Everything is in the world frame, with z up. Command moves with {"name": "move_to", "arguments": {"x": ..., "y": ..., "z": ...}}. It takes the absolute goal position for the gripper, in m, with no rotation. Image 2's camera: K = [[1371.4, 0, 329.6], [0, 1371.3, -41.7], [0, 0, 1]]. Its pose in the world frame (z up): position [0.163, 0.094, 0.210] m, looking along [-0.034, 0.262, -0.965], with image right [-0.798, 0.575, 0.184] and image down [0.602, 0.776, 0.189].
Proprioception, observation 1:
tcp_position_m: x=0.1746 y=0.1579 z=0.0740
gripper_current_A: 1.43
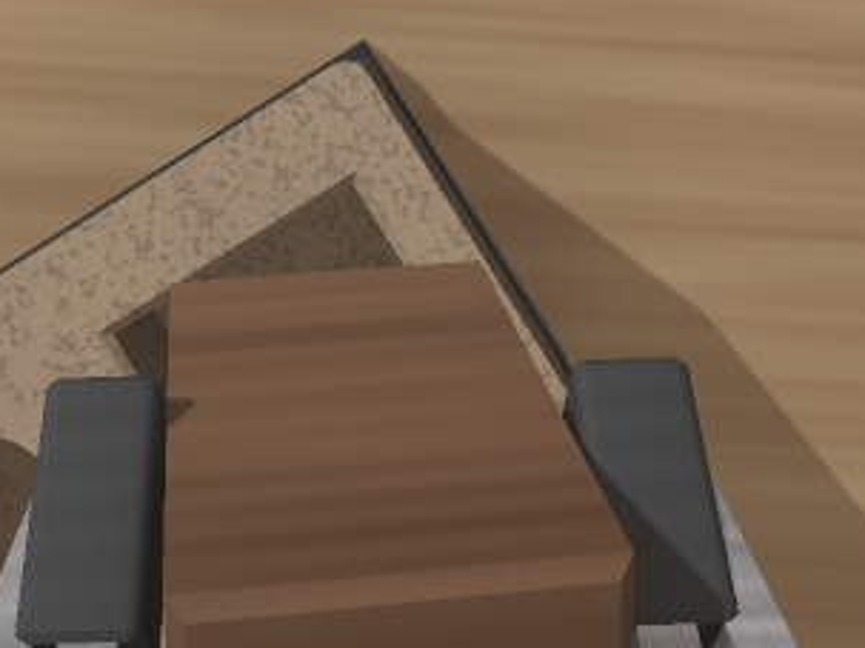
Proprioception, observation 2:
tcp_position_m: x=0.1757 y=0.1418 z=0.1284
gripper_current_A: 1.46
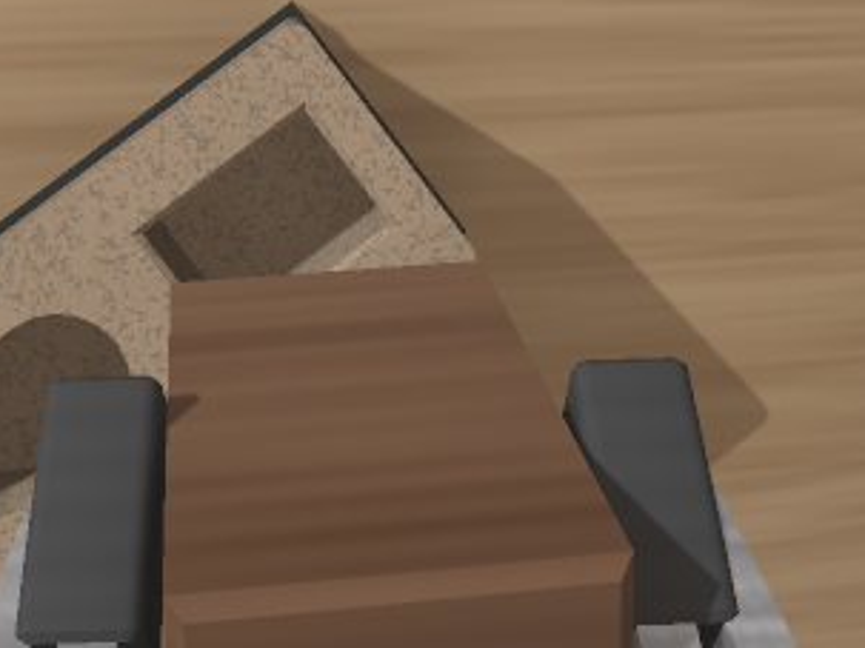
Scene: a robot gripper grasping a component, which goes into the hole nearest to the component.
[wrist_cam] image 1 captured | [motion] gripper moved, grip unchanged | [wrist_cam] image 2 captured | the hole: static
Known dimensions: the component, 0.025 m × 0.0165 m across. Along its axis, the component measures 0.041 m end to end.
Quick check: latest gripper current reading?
1.46 A

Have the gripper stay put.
{"name": "move_to", "arguments": {"x": 0.1757, "y": 0.1418, "z": 0.1284}}

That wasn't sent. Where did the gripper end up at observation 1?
x=0.1746 y=0.1579 z=0.0740

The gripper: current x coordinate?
0.1757 m
